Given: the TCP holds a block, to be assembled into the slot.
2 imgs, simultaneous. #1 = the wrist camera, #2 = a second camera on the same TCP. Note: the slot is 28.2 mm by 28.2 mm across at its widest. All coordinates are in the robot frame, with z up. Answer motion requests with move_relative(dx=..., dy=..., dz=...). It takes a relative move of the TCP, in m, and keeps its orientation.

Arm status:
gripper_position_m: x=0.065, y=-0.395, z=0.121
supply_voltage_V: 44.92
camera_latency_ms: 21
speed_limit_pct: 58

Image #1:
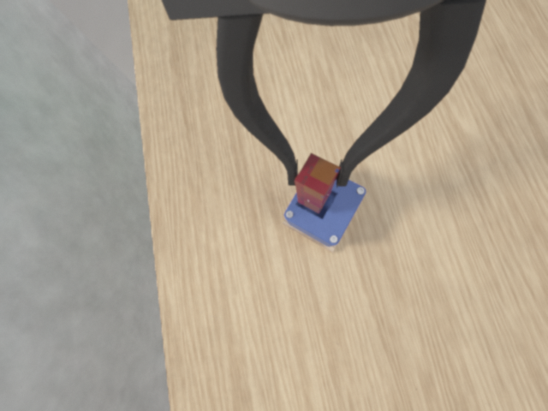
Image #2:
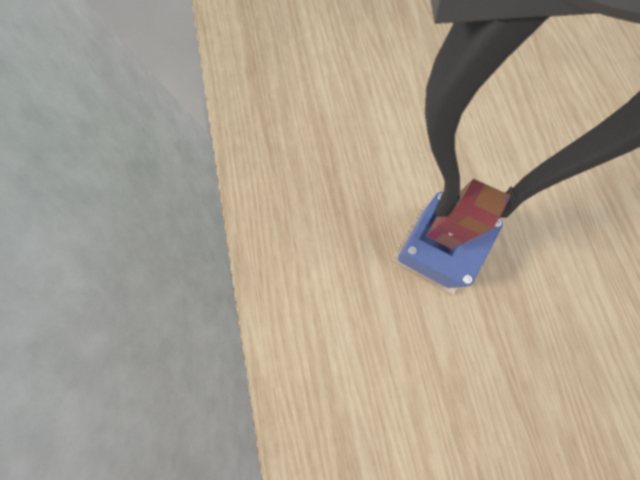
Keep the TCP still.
move_relative(dx=0.000, dy=0.000, dz=0.000)
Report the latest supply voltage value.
44.92 V
